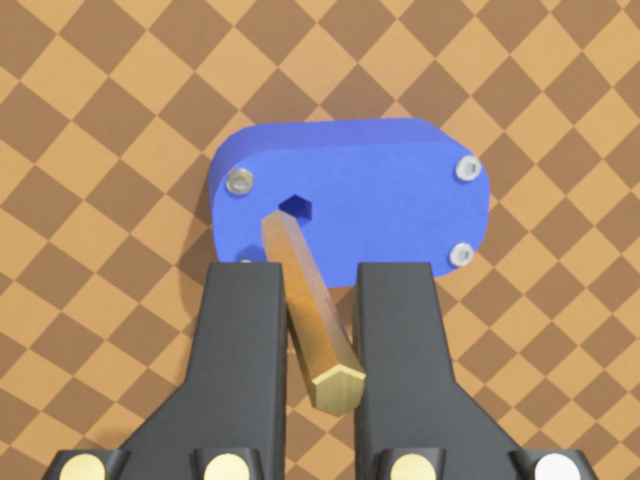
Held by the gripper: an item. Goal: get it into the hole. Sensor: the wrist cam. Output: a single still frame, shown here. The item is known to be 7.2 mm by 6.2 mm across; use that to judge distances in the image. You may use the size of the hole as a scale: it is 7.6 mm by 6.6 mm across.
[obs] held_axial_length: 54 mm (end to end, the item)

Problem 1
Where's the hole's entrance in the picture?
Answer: x=295, y=212
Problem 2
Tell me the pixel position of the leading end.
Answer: x=277, y=227
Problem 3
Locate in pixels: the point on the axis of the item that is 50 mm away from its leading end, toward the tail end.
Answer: x=333, y=376
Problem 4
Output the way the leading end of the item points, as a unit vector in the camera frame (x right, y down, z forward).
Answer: [-0.18, -0.37, 0.91]
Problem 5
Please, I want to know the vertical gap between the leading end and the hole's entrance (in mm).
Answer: 10 mm
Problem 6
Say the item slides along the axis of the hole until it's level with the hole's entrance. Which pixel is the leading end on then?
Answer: x=271, y=208
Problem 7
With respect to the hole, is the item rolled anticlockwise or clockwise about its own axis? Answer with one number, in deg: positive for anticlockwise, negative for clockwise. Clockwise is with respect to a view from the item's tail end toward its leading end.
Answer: 0
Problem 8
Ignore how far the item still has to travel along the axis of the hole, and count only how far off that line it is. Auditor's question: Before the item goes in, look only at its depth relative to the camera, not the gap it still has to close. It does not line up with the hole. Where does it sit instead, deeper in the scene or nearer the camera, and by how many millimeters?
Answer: Nearer the camera, 3 mm
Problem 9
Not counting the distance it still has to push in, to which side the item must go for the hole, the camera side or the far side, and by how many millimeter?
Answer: To the far side, 3 mm.
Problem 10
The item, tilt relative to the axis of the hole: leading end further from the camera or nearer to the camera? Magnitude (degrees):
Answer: 0°
